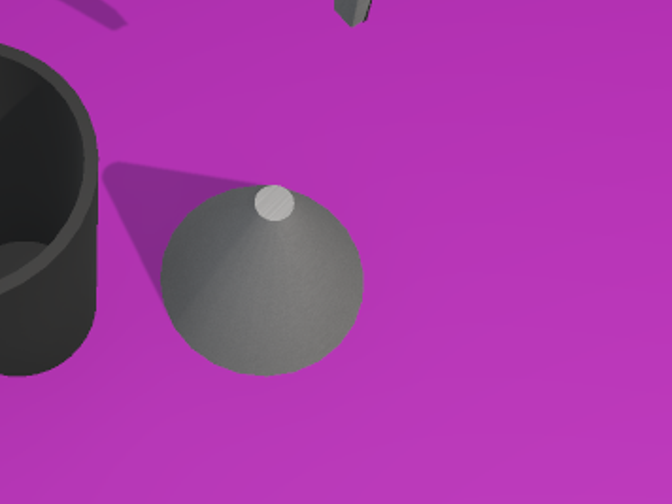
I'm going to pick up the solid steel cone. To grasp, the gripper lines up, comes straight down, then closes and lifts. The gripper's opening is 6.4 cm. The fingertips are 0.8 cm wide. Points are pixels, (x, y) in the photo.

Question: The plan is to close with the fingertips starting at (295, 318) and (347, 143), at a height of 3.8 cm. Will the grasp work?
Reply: No
